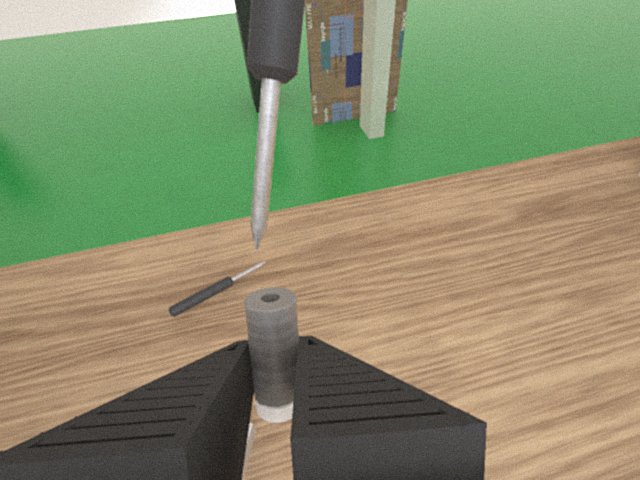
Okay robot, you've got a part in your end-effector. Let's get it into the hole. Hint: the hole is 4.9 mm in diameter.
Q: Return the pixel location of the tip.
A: (256, 249)

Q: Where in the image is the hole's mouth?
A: (270, 297)

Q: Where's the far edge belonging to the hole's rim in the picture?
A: (269, 293)

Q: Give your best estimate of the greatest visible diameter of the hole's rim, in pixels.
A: 19 px

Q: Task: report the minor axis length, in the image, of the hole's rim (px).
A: 9 px

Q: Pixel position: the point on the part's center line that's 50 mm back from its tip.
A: (276, 19)

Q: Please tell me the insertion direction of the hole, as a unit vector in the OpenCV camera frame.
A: [0.04, 0.95, 0.31]

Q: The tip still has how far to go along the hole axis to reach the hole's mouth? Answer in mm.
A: 12.2 mm

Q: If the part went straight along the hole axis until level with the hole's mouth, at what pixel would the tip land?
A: (261, 294)

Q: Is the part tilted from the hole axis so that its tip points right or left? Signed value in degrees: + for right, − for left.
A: -9.8

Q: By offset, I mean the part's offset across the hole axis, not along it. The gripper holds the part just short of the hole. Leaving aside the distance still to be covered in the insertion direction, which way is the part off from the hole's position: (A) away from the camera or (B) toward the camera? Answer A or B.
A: A

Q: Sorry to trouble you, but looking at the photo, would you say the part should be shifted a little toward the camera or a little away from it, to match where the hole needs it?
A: toward
